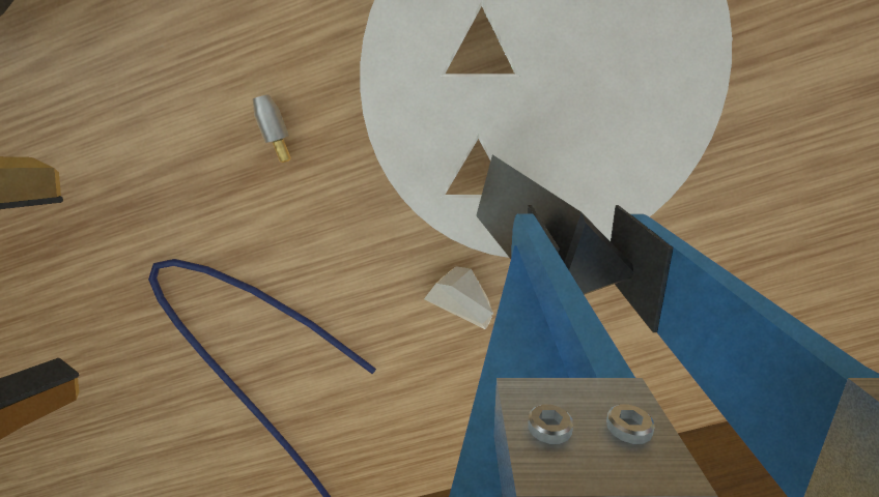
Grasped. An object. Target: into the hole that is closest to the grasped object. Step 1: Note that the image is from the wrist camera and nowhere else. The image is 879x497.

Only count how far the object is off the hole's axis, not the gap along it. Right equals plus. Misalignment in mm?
8.2 mm

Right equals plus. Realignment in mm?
-8.2 mm

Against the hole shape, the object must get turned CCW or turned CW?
CW

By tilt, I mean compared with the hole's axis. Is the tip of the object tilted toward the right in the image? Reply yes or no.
no

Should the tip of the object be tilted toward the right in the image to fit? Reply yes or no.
yes

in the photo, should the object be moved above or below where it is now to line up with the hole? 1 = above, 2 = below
1

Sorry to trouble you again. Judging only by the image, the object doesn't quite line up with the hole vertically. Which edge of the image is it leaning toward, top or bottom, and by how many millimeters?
Bottom, 1.7 mm

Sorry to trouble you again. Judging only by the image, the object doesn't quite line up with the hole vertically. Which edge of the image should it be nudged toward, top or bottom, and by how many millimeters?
Top, 1.7 mm
